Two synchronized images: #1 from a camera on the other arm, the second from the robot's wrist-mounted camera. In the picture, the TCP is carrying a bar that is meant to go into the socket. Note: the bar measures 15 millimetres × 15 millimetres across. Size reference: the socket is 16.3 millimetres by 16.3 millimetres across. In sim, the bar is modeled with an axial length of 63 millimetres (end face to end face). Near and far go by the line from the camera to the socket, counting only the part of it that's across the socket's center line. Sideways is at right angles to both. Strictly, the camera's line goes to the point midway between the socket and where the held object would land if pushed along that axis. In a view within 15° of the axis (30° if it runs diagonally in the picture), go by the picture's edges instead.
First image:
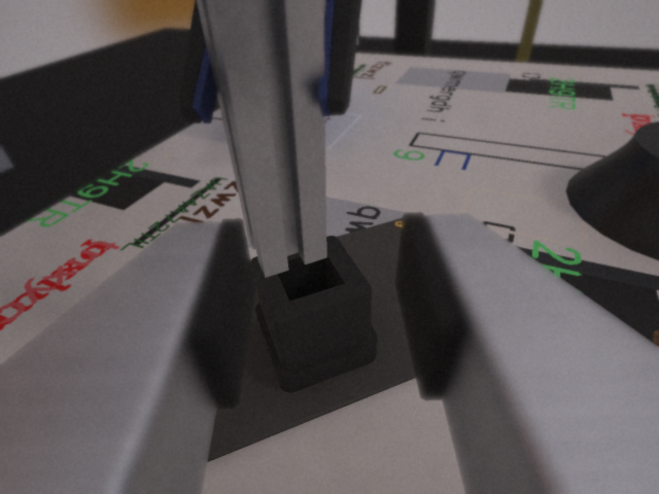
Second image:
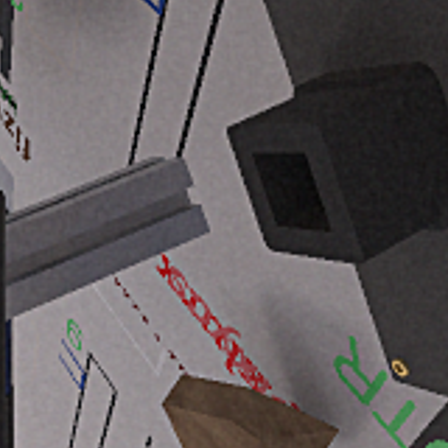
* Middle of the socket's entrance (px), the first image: (308, 273)
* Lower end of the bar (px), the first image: (285, 245)
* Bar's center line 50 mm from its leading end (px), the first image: (258, 17)
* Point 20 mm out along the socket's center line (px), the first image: (301, 217)
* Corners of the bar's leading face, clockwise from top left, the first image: (247, 234), (303, 217), (326, 257), (265, 277)
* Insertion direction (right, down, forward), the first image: [0.05, 0.78, 0.63]
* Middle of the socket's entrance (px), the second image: (290, 191)
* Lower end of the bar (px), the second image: (180, 192)
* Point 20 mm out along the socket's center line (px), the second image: (212, 230)
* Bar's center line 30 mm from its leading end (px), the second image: (45, 248)
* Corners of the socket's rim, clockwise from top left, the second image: (251, 152), (305, 152), (332, 232), (276, 226)
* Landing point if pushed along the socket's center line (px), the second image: (252, 158)
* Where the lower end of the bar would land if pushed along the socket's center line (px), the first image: (294, 300)

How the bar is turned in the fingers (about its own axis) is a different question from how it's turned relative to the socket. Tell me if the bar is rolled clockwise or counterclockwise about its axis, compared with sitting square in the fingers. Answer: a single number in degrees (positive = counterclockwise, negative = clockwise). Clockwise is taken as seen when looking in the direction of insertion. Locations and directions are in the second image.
31

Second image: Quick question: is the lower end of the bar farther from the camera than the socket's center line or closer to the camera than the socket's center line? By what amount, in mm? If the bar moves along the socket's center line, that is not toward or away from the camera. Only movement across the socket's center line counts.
Farther, 5.9 mm

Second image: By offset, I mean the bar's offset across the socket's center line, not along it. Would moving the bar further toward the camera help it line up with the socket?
Yes

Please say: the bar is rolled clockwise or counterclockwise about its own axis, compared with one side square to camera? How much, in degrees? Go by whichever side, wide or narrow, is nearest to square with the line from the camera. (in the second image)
Clockwise, 13°

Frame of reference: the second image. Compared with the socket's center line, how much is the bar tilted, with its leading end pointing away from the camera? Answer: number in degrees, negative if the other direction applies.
-8

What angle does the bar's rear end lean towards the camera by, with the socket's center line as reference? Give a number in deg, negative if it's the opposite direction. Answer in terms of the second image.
-8

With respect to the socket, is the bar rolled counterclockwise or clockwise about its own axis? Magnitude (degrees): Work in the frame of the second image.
Counterclockwise, 2°

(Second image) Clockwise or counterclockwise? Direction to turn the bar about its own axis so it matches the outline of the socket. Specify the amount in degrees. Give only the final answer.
Clockwise, 2°

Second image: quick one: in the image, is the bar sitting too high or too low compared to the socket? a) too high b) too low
a

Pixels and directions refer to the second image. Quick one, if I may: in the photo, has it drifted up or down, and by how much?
Up, 9.0 mm

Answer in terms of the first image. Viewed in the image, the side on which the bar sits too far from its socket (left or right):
Left

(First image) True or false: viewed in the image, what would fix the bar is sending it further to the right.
True
